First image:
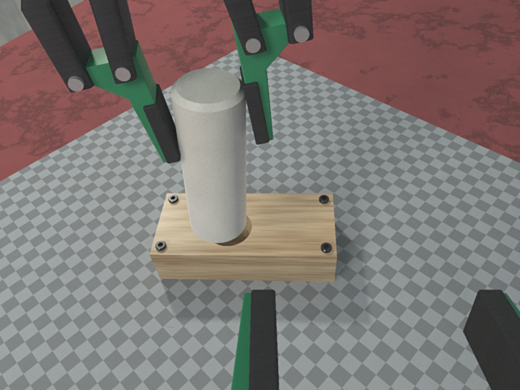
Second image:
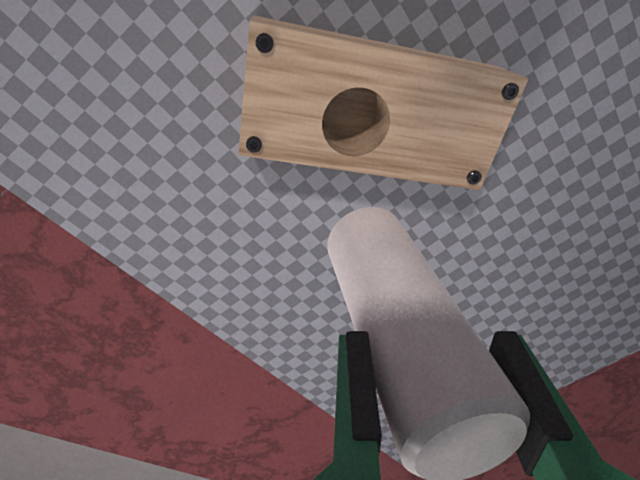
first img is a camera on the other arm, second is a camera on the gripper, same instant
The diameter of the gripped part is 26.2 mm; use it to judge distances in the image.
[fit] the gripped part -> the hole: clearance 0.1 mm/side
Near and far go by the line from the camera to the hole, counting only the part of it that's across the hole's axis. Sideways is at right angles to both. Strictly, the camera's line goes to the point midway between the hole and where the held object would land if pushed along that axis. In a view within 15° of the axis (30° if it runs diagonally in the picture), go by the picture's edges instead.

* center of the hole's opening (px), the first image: [229, 227]
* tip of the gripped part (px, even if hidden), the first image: [218, 223]
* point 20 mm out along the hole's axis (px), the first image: [224, 204]
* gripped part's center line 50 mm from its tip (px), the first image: [212, 140]
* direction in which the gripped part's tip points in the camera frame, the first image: [-0.02, 0.68, 0.73]
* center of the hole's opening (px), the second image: [356, 123]
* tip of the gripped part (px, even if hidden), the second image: [363, 238]
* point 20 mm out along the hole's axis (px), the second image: [365, 141]
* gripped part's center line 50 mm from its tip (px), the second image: [420, 349]
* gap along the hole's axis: 38 mm
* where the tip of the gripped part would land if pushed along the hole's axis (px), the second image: [347, 189]
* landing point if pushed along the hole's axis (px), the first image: [228, 268]
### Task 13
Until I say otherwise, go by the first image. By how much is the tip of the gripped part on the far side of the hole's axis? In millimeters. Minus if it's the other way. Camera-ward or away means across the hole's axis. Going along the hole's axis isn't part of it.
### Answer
-27
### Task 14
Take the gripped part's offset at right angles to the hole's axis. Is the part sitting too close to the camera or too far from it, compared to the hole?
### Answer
Too close
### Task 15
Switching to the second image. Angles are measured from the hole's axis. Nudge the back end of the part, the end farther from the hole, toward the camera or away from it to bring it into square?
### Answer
Toward the camera
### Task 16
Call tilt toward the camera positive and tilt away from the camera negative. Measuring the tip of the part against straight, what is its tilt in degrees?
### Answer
+2°
